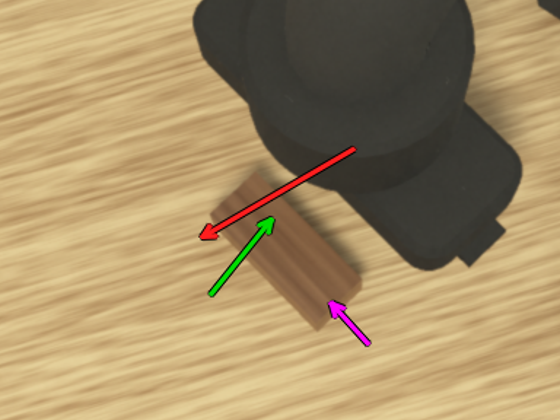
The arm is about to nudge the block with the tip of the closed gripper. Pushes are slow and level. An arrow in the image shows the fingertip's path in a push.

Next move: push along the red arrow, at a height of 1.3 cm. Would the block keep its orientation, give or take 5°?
No
